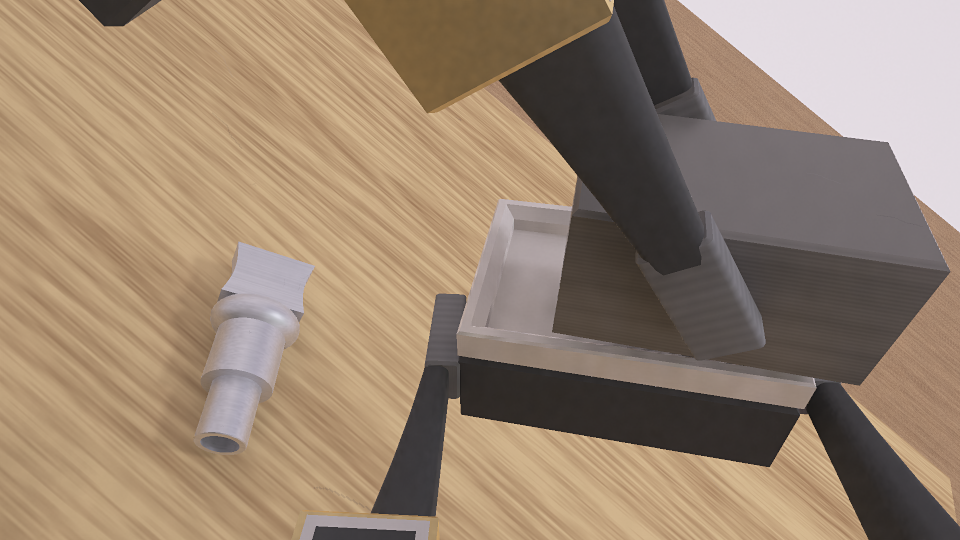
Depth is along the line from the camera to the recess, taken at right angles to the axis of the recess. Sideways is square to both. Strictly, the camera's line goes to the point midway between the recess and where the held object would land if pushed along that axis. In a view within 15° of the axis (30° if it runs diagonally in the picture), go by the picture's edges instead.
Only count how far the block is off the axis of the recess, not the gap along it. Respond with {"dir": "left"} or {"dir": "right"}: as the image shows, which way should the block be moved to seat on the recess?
{"dir": "left"}
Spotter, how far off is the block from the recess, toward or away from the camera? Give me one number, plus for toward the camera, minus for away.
+4.8 mm
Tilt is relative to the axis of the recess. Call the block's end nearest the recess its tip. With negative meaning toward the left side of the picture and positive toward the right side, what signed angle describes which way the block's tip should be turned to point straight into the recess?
+3°
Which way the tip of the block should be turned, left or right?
It should be turned to the right.
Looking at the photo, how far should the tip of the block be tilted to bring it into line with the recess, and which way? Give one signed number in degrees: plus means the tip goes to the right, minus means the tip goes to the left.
3°
